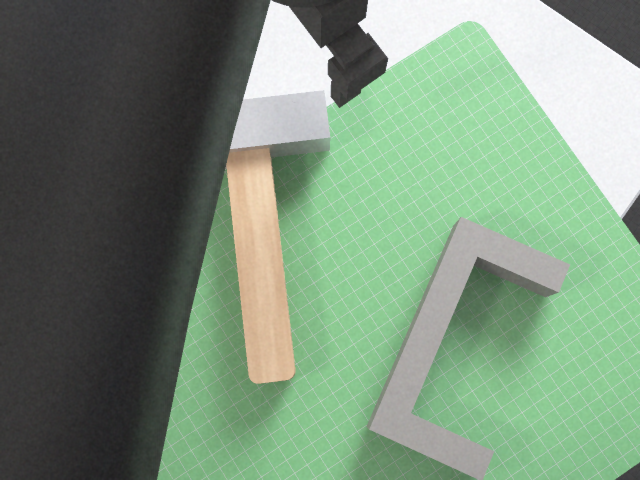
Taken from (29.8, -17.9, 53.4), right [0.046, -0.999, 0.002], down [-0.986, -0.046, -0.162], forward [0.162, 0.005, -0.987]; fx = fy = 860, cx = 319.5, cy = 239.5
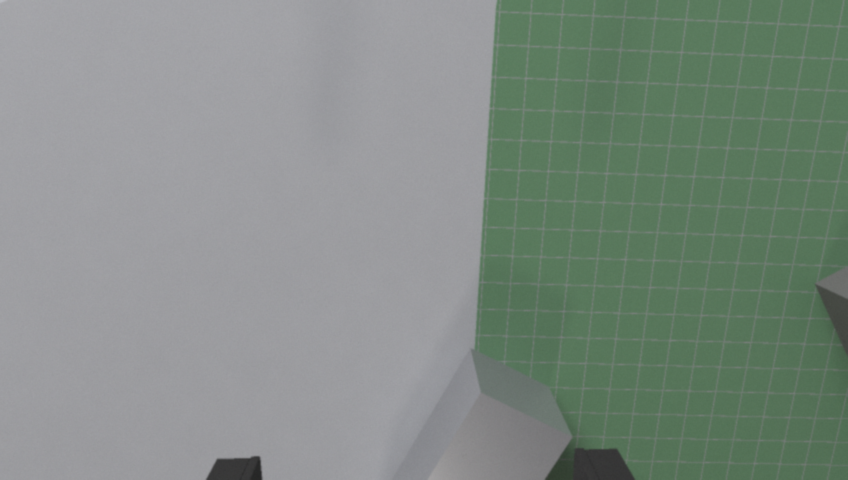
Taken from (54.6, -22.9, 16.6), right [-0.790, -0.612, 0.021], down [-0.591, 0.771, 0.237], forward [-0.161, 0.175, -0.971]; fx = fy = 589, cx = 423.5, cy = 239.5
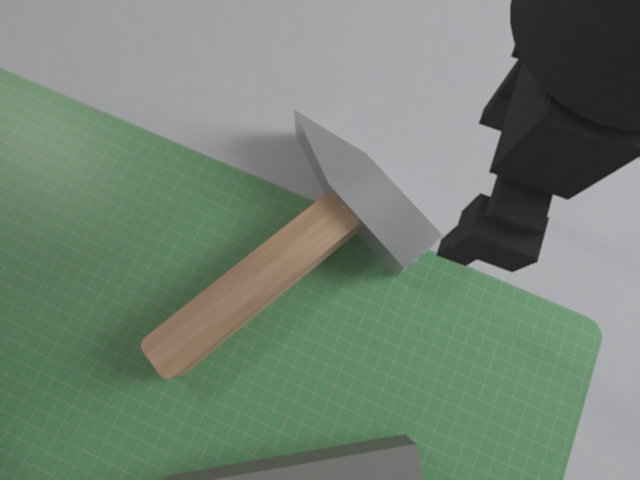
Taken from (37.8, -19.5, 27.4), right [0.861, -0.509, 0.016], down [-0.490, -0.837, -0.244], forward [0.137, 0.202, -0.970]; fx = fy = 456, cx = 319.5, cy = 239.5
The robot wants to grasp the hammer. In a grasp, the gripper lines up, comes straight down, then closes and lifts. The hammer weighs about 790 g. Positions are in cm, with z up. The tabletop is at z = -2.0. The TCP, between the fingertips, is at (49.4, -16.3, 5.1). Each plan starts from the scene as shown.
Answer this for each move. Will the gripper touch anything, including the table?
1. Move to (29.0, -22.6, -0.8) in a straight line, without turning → Yes.
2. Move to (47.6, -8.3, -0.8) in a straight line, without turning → Yes.
